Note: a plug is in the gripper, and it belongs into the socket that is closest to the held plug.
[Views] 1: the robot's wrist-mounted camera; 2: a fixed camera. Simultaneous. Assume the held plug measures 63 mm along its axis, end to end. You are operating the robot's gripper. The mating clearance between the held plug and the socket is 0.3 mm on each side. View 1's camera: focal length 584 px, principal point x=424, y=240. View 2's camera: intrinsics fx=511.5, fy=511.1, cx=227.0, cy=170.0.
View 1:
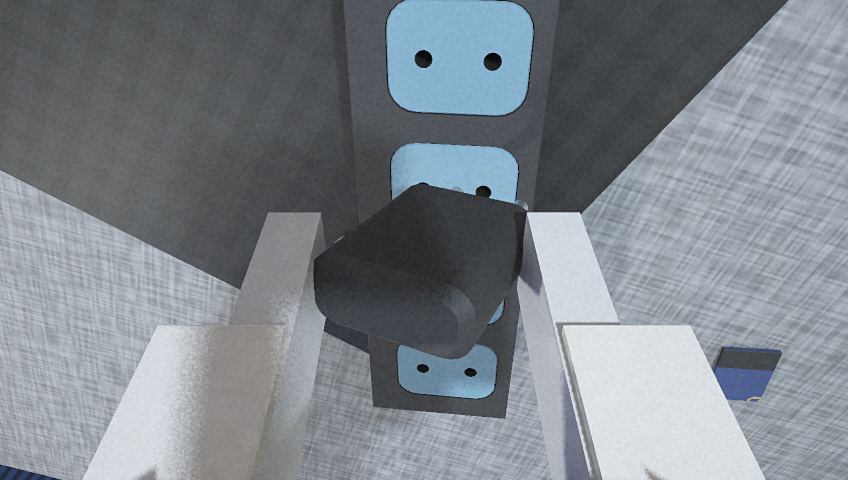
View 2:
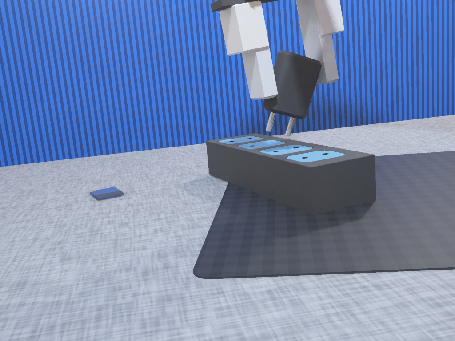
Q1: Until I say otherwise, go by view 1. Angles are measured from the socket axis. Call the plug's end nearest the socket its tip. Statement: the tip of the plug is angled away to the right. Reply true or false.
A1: true

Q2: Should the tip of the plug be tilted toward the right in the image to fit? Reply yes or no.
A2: no

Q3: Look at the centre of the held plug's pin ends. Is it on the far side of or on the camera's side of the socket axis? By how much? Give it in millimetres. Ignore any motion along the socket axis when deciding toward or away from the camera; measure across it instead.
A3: Camera's side, 7.2 mm

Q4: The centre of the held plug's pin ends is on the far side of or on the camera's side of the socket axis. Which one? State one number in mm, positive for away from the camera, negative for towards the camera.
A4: -7.2

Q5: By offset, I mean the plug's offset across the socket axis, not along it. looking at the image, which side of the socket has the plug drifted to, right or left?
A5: right

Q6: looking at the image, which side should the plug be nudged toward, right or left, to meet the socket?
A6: left

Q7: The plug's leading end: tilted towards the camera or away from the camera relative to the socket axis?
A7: Away

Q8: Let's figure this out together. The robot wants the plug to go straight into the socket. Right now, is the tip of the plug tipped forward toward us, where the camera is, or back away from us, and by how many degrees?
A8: Back away from us, 8 degrees.
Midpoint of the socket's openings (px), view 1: x=453, y=190
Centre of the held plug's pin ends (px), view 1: x=488, y=199
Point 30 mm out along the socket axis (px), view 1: x=445, y=246
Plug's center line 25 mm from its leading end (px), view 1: x=455, y=234
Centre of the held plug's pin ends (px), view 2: x=277, y=133
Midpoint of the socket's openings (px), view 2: x=286, y=149
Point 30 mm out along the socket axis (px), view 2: x=283, y=113
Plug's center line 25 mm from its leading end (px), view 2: x=286, y=103
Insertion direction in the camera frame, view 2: [0.09, 0.97, 0.21]
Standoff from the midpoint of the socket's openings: 15.5 mm
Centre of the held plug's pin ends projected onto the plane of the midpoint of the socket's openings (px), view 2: x=279, y=152
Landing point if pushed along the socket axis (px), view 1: x=489, y=173

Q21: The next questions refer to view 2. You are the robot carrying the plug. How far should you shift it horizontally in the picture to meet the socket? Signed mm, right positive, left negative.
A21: +5.8 mm

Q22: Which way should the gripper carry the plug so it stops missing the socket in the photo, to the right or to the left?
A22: It should carry it to the right.
